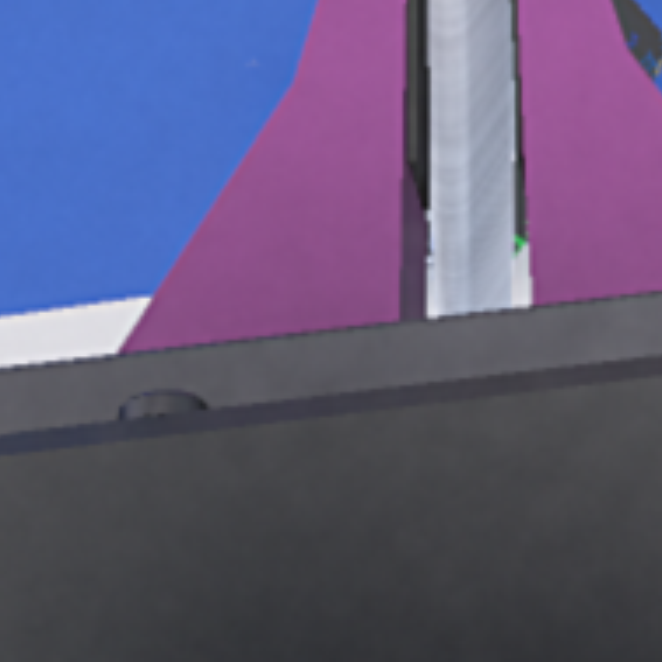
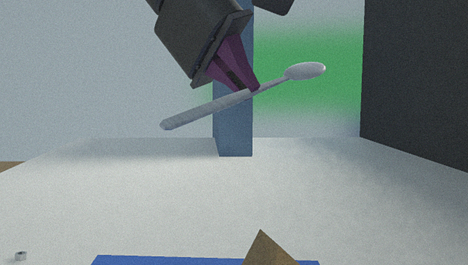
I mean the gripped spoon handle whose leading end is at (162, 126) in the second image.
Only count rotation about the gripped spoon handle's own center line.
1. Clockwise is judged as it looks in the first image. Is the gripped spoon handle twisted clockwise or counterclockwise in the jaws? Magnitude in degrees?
31° clockwise
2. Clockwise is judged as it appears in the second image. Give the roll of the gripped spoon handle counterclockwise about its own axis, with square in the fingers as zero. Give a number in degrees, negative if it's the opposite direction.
31
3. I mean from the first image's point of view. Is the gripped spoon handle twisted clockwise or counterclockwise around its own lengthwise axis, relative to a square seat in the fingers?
clockwise
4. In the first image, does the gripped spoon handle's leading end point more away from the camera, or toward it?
away
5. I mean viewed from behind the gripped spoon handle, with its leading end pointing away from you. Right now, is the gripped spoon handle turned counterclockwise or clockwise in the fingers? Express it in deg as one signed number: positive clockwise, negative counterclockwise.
31
